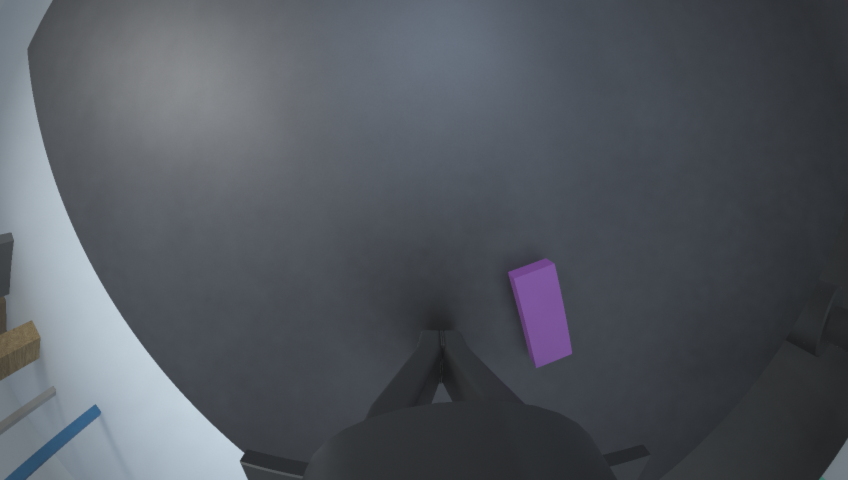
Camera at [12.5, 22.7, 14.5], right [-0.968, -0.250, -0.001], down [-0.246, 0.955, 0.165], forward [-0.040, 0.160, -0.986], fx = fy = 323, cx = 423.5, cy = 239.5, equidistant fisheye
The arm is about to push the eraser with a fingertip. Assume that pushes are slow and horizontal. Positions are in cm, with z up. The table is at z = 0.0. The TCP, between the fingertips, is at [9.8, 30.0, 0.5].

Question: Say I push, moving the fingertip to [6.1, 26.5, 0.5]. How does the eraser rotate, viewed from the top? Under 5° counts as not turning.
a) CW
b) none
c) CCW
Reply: a
